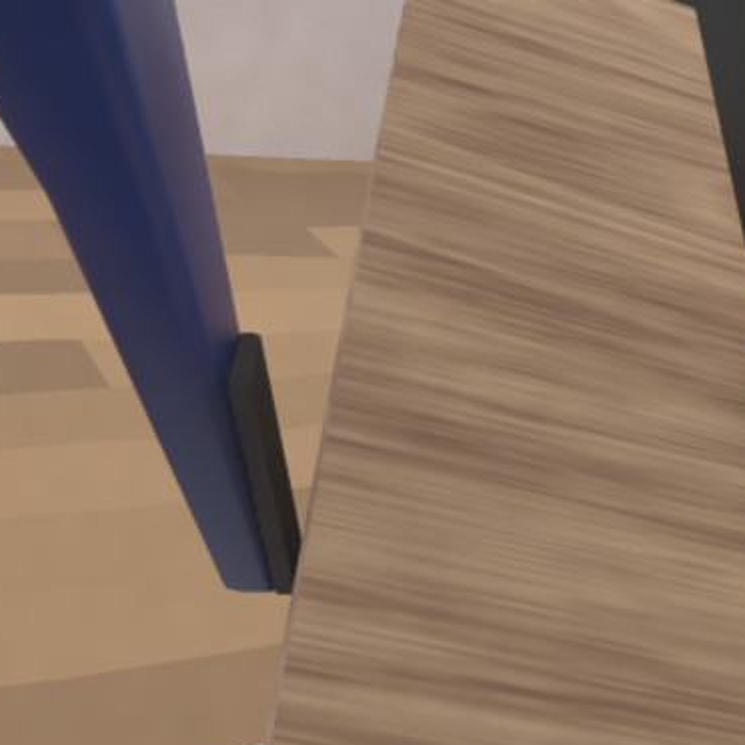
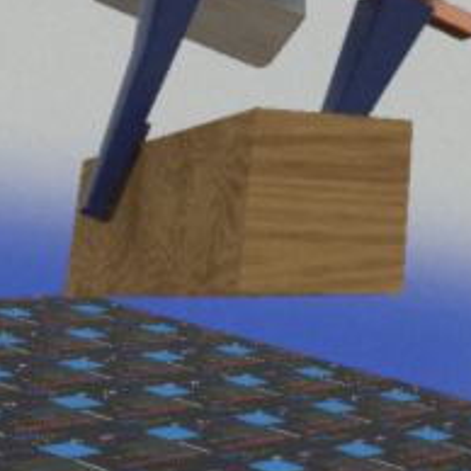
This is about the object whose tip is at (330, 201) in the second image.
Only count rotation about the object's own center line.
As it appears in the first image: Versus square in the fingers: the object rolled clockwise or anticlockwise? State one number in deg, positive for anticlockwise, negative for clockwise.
-17
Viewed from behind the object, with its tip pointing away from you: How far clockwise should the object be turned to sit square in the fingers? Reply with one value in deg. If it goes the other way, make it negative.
-17
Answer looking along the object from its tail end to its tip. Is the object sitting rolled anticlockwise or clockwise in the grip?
Clockwise
